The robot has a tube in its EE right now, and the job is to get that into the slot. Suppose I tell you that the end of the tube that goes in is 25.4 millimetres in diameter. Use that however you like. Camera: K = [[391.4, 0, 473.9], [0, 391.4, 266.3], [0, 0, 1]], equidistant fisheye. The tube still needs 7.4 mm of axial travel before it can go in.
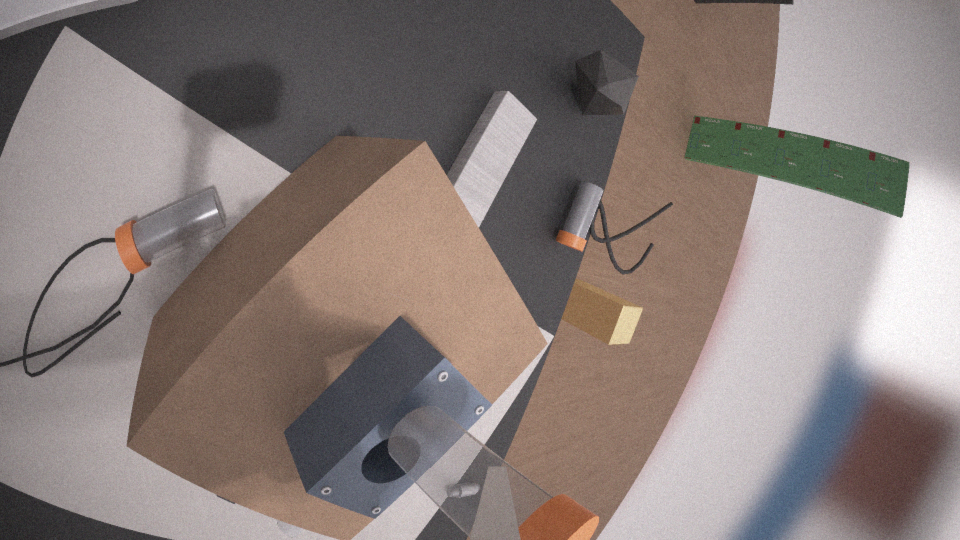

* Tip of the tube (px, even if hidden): (416, 433)
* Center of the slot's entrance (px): (391, 460)
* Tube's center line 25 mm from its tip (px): (460, 474)
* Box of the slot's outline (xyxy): [361, 435, 420, 483]
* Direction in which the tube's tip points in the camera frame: [-0.66, -0.28, 0.70]
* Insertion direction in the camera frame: [-0.58, -0.31, 0.76]
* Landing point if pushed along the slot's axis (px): (406, 421)

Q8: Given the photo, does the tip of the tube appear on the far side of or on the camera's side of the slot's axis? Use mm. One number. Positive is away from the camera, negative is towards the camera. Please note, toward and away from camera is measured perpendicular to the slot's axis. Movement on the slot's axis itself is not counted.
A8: -14.5

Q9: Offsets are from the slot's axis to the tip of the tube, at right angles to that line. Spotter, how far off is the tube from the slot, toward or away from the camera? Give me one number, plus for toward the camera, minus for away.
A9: +14.5 mm

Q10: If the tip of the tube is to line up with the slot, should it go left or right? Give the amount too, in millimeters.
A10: 13.9 mm left

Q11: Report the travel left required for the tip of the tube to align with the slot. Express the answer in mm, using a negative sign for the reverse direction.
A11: 13.9

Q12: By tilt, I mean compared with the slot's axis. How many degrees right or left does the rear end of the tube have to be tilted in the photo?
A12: 6° left.

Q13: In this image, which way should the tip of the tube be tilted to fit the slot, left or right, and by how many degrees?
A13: Right, 6 degrees
